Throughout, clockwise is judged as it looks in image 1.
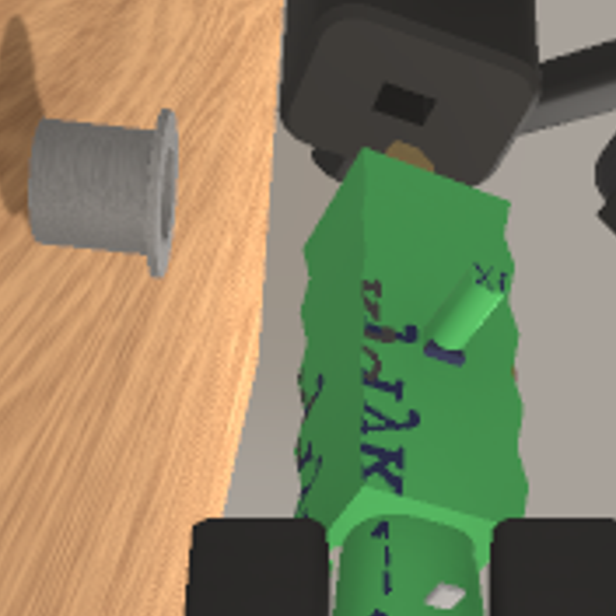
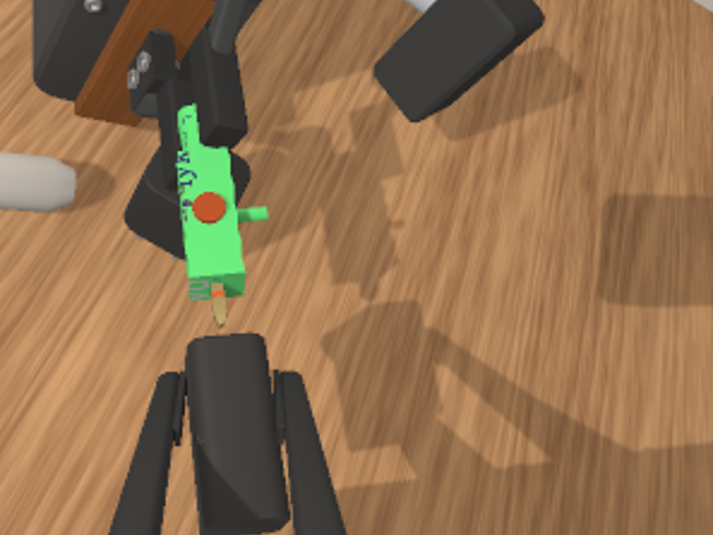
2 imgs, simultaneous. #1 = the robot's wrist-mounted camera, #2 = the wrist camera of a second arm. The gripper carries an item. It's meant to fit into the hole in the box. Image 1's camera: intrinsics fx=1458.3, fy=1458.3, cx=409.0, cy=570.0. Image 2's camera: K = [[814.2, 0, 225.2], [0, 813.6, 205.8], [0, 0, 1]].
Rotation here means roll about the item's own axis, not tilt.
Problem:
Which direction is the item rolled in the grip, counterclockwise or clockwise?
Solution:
Clockwise

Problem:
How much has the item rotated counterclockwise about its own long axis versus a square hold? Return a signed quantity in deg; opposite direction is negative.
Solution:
-26
